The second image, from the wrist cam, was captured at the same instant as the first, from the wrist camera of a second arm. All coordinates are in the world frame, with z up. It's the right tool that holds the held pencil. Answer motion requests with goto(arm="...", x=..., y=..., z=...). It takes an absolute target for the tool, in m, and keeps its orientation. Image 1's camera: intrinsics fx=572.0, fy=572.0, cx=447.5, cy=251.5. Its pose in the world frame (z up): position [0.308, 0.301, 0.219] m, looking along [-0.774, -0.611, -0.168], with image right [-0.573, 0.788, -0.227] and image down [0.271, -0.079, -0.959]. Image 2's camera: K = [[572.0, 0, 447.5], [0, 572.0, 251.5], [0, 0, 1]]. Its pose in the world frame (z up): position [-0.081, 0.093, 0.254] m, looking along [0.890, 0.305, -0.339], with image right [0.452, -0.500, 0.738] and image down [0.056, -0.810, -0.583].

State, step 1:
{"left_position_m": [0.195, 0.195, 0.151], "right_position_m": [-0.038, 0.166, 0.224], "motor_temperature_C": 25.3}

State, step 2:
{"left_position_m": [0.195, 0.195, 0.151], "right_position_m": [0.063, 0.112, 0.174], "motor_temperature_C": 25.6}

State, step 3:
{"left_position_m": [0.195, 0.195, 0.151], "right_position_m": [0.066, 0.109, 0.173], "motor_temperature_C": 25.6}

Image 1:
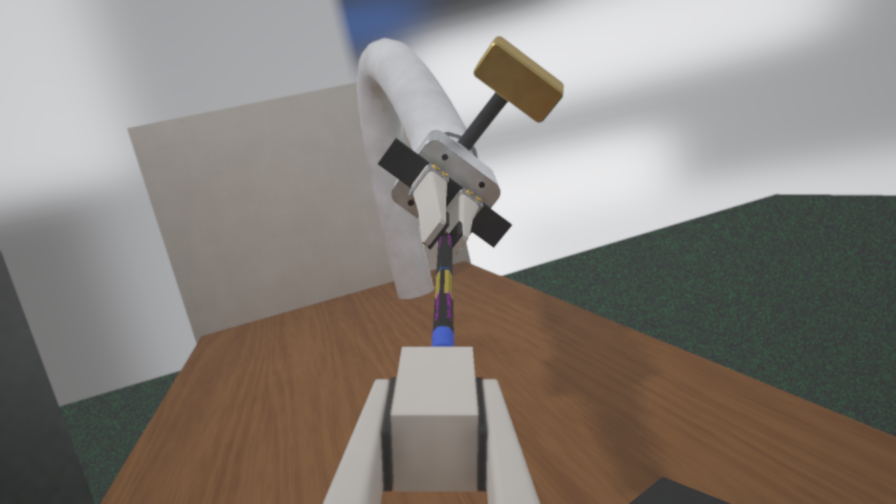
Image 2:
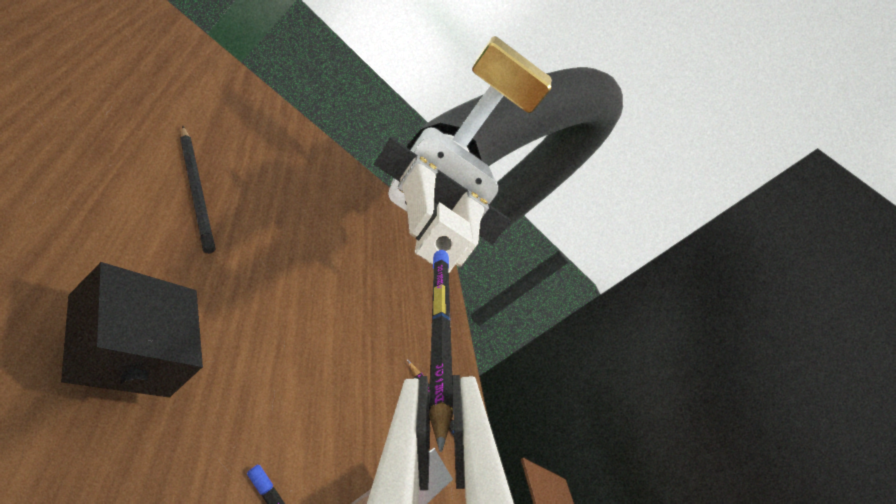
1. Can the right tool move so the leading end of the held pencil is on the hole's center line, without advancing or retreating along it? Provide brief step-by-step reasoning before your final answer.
Now at [0.066, 0.109, 0.173]
Move by [0.000, 0.000, 0.002]
x: 0.066 + 0.000 = 0.066
y: 0.109 + 0.000 = 0.109
z: 0.173 + 0.002 = 0.175
Answer: goto(arm="right", x=0.066, y=0.109, z=0.175)

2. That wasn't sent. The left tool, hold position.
goto(arm="left", x=0.195, y=0.195, z=0.151)
